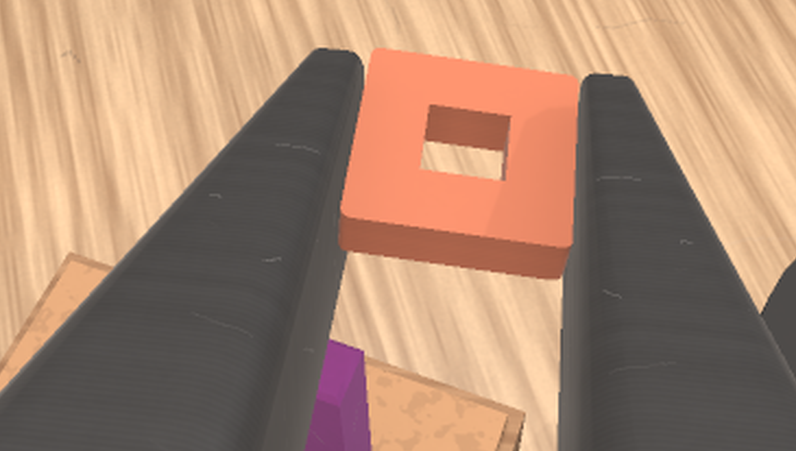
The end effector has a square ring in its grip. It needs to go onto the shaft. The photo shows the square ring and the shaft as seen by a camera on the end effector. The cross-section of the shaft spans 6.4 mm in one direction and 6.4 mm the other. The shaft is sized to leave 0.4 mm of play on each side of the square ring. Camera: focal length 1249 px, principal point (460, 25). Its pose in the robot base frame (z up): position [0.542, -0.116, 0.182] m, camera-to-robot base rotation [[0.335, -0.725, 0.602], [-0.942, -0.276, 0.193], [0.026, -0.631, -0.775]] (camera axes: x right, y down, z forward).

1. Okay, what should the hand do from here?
Swing the square ring's tail end 5° to the left and 5° toward the viewer, pivoting on its lower end. Twist it 14° clockwise, as seen from its tail end. Shift the square ring 13.6 mm to the left and 4.3 mm toward the viewer. Then guide it straight on.

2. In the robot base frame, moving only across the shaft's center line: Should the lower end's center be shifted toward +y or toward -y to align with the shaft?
+y

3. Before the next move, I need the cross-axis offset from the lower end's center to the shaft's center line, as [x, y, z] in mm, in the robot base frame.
[-9.4, 10.7, 0.0]

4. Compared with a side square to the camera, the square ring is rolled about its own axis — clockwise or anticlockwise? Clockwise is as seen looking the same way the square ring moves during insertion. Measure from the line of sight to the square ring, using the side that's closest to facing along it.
Anticlockwise

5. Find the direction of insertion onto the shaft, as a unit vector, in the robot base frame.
[0.00, 0.00, -1.00]

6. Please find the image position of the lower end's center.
(459, 177)

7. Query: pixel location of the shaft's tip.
(322, 365)

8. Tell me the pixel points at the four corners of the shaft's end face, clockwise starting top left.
(309, 335), (355, 351), (335, 396), (288, 379)

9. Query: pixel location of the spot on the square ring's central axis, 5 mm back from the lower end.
(466, 141)

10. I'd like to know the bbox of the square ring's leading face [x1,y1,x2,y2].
[336, 83, 569, 284]

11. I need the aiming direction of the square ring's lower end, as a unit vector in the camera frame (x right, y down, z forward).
[-0.11, 0.70, 0.71]

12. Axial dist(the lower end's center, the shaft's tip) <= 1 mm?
No

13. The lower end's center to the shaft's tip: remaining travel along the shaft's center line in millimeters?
27.5 mm

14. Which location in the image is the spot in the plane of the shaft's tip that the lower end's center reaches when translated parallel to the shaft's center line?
(453, 319)

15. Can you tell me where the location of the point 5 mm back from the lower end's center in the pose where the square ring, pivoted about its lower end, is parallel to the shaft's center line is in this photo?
(461, 146)

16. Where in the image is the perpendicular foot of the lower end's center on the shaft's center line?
(303, 228)

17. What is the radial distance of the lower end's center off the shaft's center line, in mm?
14.3
